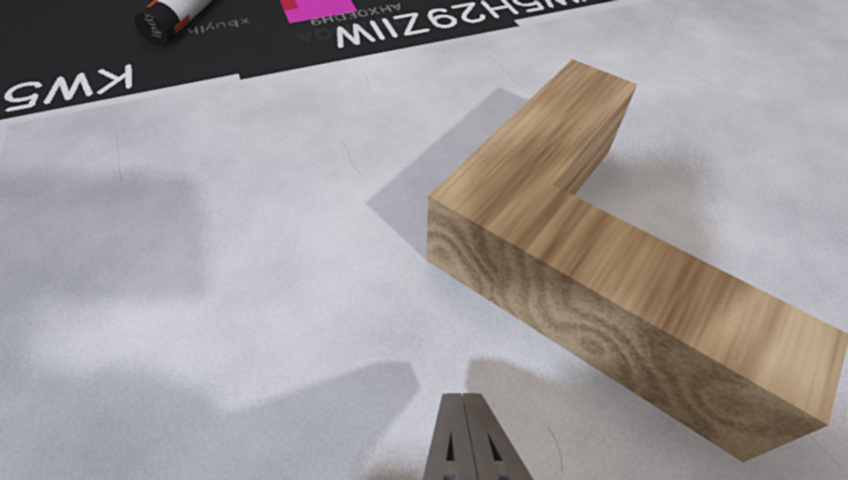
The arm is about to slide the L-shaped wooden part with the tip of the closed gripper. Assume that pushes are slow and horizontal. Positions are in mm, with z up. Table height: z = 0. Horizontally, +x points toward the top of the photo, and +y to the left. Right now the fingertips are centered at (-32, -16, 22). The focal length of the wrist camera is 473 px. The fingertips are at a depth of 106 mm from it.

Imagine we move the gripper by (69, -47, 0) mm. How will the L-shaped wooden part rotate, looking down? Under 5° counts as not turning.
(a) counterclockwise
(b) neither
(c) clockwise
b

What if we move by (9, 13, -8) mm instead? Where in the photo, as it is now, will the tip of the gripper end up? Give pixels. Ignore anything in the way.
(404, 378)

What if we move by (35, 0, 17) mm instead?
(459, 233)
